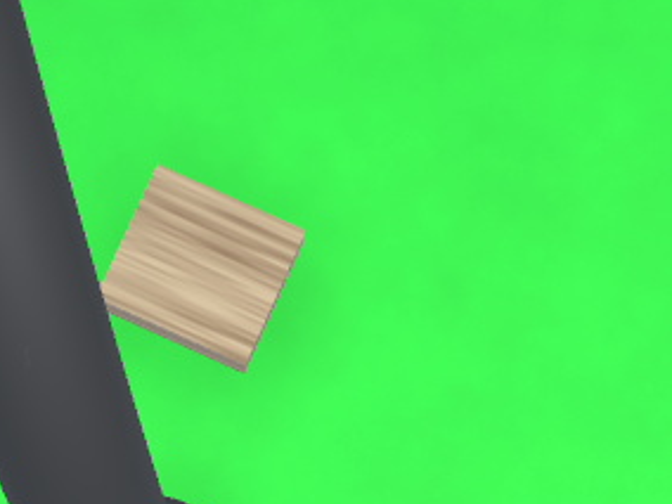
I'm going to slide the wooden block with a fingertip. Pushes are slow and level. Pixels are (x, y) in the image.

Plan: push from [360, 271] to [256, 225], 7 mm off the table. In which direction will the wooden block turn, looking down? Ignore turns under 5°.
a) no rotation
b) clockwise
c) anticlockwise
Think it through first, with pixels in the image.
In the image, it goes mostly left.
The center of mass is at [201, 271]. Projected to the push's height, it's at [202, 276].
The push's line passes above the center of mass.
Pushing left, above the center of mass, turns it counterclockwise.
Answer: c
